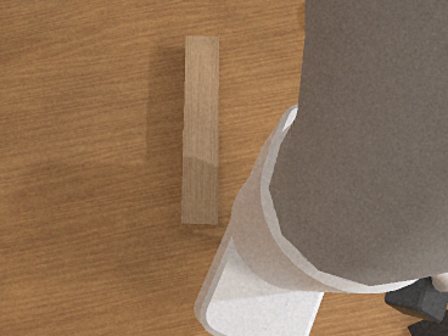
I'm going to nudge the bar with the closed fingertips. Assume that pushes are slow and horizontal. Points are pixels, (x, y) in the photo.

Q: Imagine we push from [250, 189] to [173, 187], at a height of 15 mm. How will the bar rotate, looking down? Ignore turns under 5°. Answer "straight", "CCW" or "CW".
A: CW
